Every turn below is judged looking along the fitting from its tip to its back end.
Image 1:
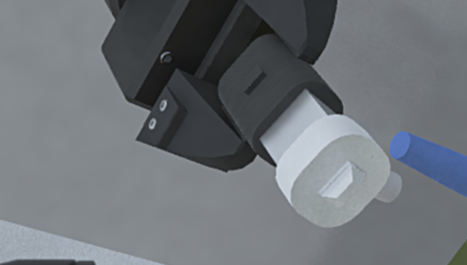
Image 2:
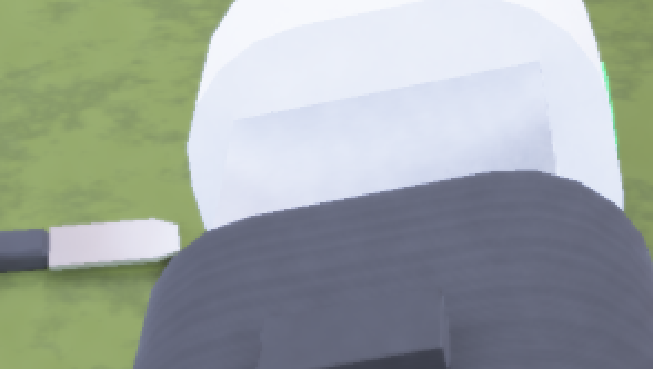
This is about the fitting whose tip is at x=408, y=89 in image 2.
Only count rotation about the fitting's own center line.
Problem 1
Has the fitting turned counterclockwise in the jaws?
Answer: no
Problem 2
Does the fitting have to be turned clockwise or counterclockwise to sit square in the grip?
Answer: counterclockwise
